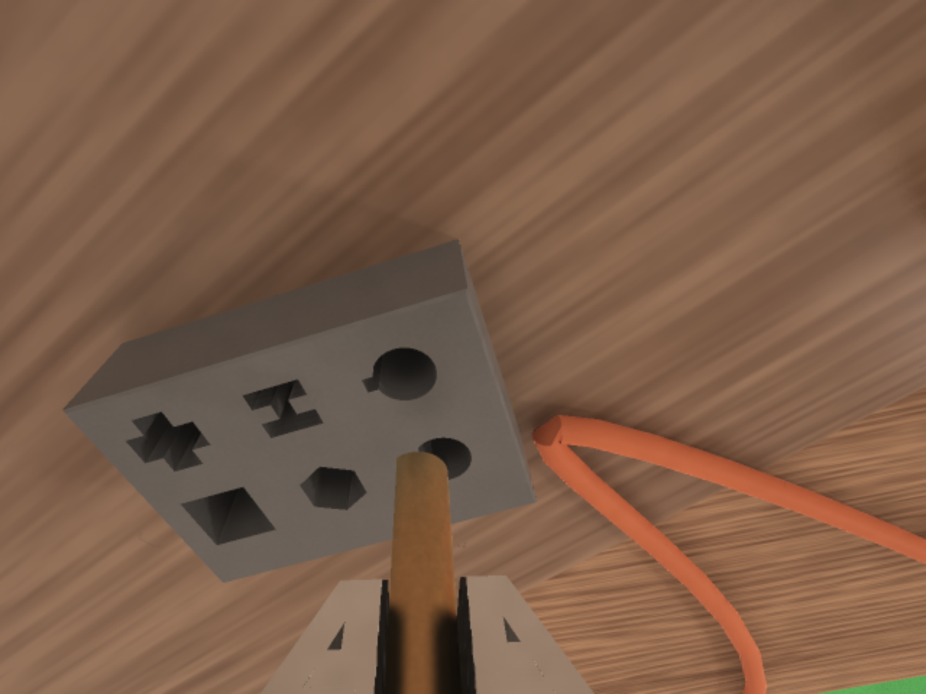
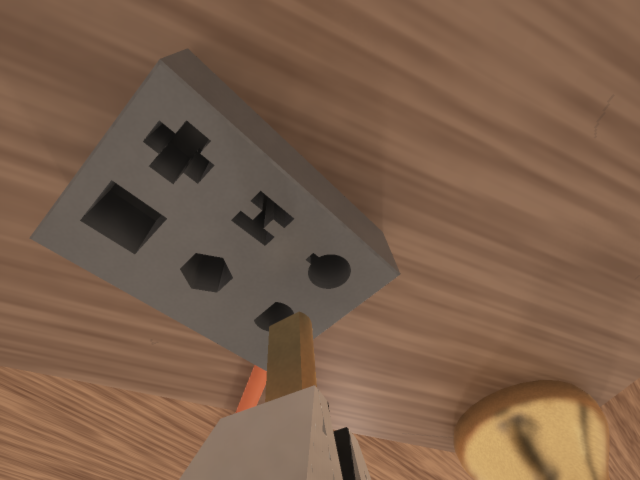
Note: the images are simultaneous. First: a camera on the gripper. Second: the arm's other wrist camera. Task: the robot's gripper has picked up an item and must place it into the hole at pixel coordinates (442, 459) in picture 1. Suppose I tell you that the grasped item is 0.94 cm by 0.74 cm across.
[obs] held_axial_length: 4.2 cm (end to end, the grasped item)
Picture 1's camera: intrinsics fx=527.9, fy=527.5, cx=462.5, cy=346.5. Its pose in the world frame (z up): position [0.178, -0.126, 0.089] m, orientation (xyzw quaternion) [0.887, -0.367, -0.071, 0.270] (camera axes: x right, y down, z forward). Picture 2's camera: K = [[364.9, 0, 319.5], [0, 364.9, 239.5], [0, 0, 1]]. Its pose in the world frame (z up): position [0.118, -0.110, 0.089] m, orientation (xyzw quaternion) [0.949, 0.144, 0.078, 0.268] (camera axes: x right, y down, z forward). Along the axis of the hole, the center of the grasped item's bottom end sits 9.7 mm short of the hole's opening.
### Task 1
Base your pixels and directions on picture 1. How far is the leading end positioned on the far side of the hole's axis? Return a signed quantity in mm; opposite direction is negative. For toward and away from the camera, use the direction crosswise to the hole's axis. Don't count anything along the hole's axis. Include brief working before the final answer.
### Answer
Picture 1: leading end at [417, 471], hole at [442, 459]
Picture 2: leading end at [290, 324], hole at [274, 317]
Let g be the gap along the axis, d the offset away from picture 1's camera, and s the offset to the right in picture 1
s ≈ -4.2 mm
In picture 1 it looks 1.6 mm out along the axis: 0.7 g + 0.72 d + 0.02 s = 1.6
In picture 2 it looks 3.7 mm across the axis (right is positive): -0.84 d + 0.54 s = 3.7
Solving: g = 9.7 mm, d = -7.1 mm
Answer: -7.1
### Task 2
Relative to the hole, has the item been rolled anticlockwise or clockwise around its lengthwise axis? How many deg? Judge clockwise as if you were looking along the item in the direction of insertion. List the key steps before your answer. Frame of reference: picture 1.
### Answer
Across its leading end, its midline runs from [397, 473] to [437, 470]
Matched to the hole, that would run from [398, 476] to [436, 466]
So it's rolled about 14° clockwise
Answer: 14° clockwise
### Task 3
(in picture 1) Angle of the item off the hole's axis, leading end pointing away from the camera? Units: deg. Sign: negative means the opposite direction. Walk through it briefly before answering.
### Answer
If it were straight, the item would be seen about 45° from end-on
It's seen about 45° from end-on
Its tail end leans 45 - 45 = 0°
Answer: 0
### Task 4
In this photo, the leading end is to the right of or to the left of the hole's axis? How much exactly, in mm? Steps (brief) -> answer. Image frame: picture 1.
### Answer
Leading end at [417, 471], hole at [442, 459]
Gap along the axis ≈ 9.7 mm
Pushed straight in, it lands at [417, 429]
Its miss has a component of 24.2 px to the left
Scale that way ≈ 5.79 px/mm
Offset = 24.2 / 5.79 = 4.2 mm
Answer: 4.2 mm left
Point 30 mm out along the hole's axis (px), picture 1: [451, 625]
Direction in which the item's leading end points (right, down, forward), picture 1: [-0.07, -0.53, 0.85]
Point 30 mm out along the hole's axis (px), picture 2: [268, 433]
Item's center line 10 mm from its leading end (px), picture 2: [291, 360]
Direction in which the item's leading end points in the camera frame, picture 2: [-0.08, -0.53, 0.85]
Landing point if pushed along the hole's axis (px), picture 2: [290, 295]
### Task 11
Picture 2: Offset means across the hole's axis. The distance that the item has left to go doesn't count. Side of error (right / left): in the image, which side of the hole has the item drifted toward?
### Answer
Right
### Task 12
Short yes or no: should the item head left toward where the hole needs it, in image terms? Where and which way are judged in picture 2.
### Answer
Yes
